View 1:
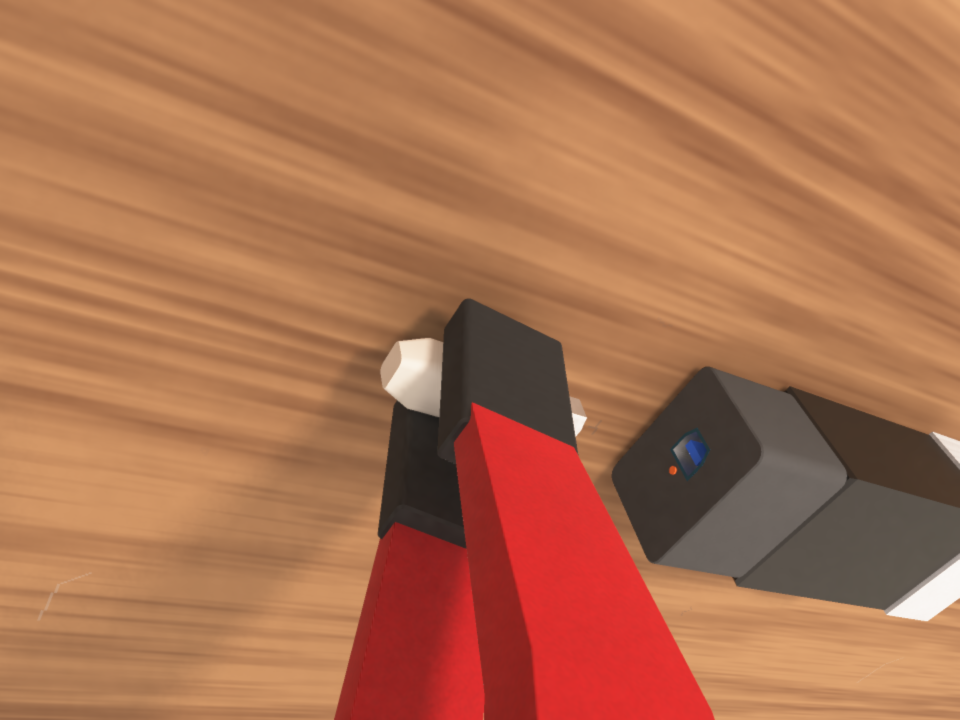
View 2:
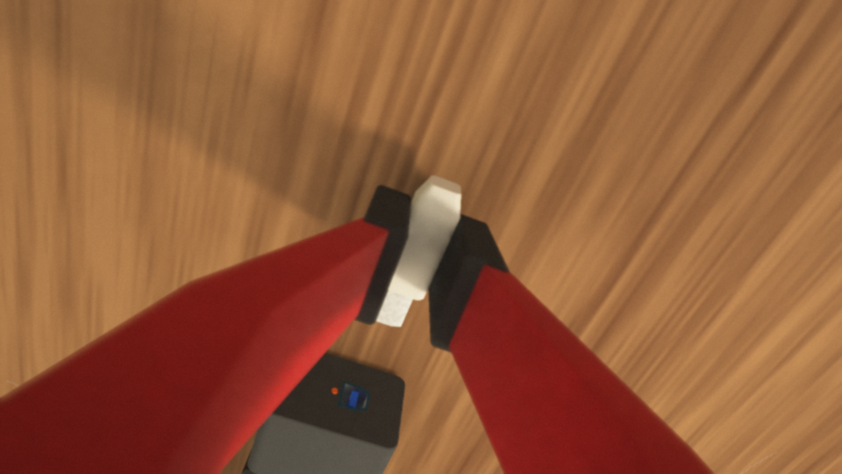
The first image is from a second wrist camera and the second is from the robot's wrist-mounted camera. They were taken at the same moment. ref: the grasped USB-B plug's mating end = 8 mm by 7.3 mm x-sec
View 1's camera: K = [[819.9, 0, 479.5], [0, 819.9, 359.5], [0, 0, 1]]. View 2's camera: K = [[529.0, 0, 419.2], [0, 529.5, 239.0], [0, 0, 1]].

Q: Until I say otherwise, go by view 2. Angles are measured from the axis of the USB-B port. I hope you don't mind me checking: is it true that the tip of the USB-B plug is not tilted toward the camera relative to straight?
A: No
